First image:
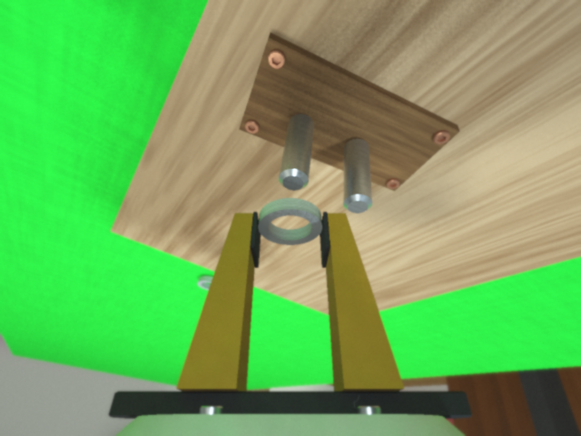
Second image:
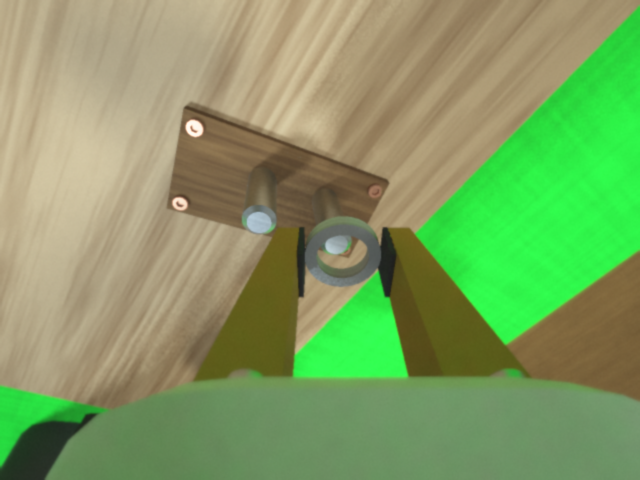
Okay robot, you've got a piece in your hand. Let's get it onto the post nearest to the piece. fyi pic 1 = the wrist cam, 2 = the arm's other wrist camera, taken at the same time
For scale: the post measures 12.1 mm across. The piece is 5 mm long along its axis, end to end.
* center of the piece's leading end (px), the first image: (290, 217)
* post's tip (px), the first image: (293, 183)
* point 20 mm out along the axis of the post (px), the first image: (287, 224)
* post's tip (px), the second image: (336, 244)
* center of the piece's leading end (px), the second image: (341, 248)
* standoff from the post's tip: 11.9 mm
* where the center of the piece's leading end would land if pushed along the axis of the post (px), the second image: (336, 229)
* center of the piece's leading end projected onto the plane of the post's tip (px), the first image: (293, 194)

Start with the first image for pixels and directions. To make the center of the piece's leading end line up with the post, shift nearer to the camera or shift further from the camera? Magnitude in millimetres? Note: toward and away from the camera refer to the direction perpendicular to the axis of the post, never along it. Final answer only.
nearer, 6.6 mm

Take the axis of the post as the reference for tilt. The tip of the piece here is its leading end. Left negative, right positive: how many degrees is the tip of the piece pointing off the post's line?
-6°

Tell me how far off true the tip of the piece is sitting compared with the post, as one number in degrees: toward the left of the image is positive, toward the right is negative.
6°

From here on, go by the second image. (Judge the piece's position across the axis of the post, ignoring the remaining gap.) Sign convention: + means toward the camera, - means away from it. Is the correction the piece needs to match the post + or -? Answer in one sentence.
The correction is -.

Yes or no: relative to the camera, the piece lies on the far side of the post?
No
